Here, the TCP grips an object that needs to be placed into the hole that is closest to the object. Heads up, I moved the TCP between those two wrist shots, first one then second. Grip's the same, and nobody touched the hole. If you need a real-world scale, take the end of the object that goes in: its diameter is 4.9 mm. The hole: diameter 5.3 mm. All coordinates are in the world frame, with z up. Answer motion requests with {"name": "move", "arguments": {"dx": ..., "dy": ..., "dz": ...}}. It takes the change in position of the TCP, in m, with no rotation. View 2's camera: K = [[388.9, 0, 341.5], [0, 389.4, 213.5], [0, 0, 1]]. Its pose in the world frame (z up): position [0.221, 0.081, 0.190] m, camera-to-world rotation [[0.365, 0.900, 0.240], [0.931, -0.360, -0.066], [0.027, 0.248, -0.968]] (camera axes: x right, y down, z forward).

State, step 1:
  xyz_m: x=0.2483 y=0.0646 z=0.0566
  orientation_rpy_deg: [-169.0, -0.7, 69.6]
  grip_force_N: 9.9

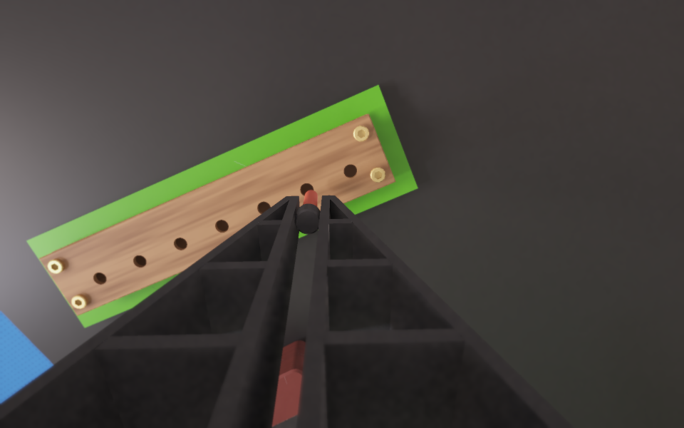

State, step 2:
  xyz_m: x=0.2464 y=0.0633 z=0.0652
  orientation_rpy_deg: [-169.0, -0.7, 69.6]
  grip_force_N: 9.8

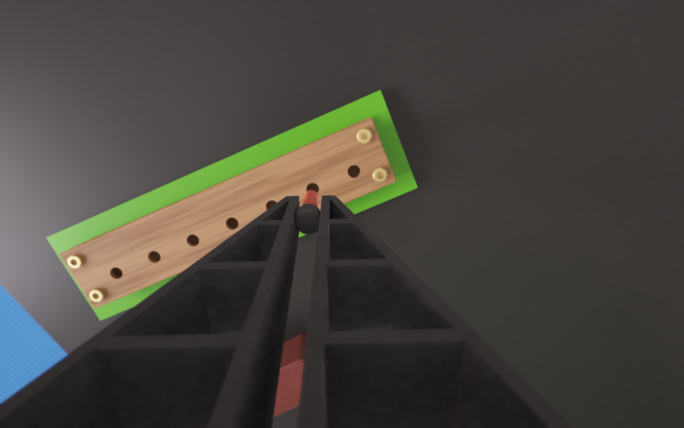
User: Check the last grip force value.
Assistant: 9.8 N

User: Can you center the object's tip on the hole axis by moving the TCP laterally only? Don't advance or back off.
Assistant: {"name": "move", "arguments": {"dx": 0.0000, "dy": -0.0002, "dz": 0.0000}}
